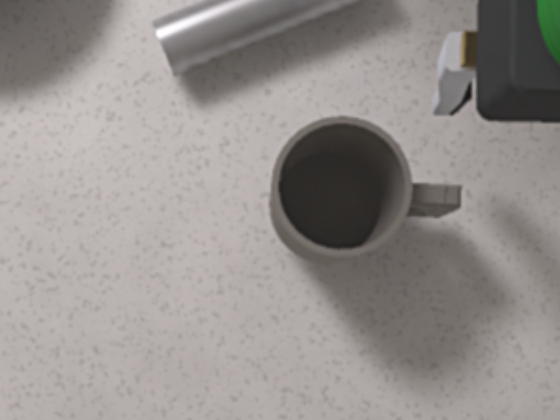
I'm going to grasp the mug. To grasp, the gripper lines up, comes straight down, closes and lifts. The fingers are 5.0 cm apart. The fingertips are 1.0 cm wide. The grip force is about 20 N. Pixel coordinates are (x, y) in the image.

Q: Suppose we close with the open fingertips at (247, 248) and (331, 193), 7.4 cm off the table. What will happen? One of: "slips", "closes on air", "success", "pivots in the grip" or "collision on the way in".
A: success
